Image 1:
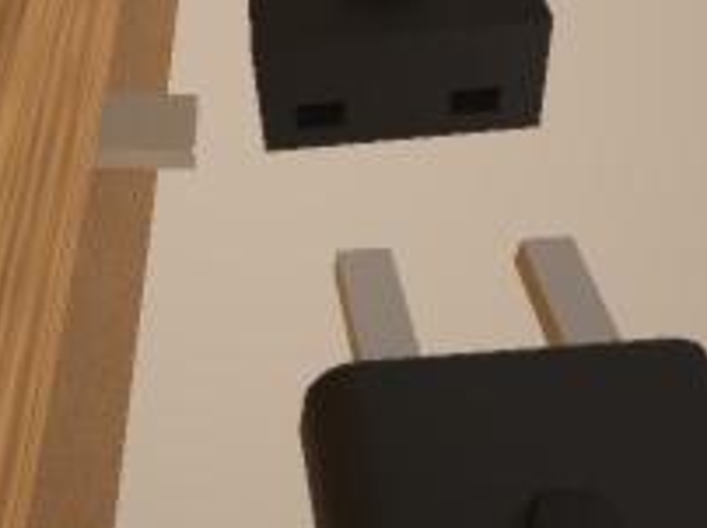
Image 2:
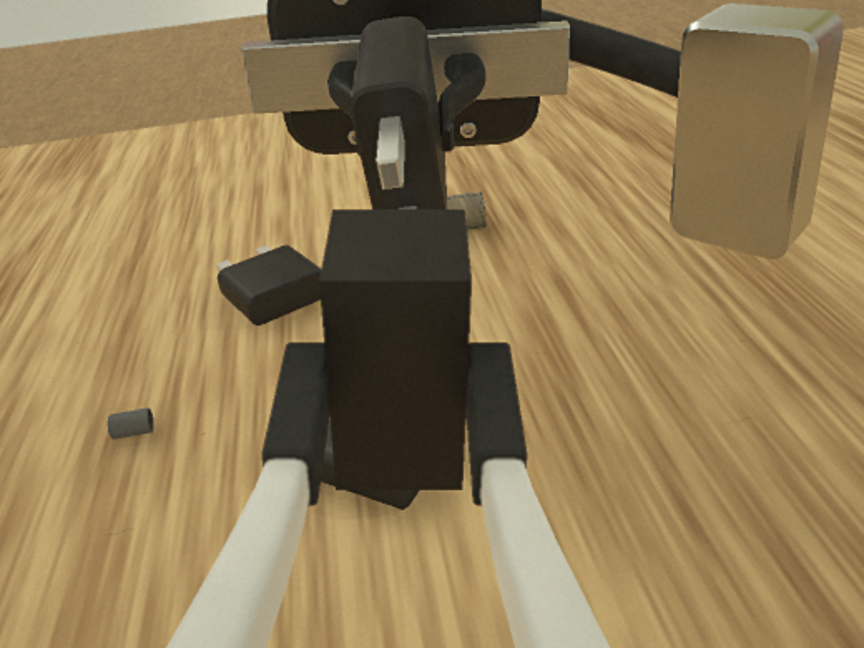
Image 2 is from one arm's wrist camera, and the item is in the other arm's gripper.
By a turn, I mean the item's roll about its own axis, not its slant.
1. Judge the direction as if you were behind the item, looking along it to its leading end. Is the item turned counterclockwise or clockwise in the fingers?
Clockwise

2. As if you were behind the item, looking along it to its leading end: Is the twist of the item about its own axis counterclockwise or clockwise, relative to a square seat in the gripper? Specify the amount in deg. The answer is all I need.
5° clockwise

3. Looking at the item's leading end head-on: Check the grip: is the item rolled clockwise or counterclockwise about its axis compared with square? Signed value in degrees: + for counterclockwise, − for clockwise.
5

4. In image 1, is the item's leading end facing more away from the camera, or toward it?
Away

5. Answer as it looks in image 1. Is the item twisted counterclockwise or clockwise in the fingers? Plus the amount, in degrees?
5° clockwise

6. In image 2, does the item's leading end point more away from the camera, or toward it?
Toward
